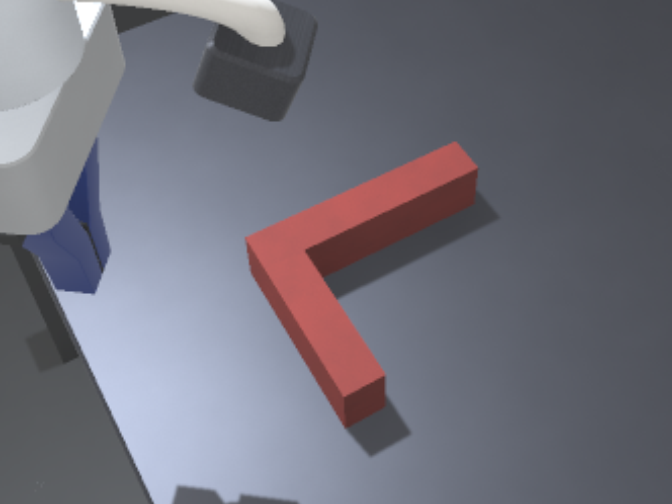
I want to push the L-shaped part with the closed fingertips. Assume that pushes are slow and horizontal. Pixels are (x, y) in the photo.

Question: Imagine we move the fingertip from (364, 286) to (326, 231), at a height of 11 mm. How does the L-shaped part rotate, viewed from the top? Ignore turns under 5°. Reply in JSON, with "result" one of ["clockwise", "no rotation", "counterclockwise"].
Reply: {"result": "no rotation"}
